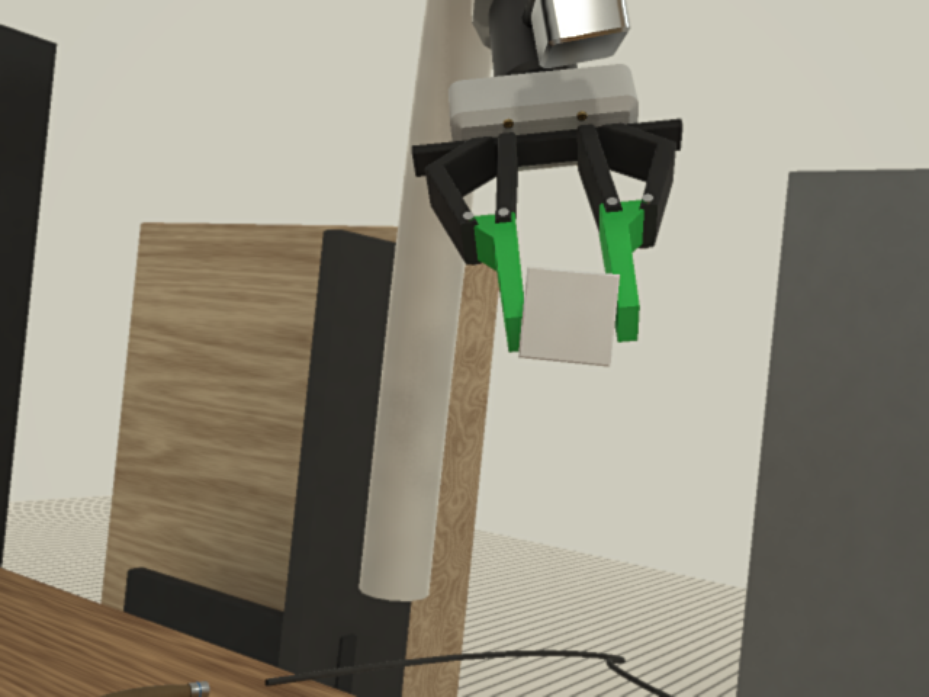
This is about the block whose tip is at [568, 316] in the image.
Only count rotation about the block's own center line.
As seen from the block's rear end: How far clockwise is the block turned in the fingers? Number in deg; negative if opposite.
-11
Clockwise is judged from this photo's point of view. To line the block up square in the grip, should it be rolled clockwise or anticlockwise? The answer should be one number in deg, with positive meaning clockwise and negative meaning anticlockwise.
-11
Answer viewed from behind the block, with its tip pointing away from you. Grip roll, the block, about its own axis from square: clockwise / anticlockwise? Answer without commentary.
anticlockwise
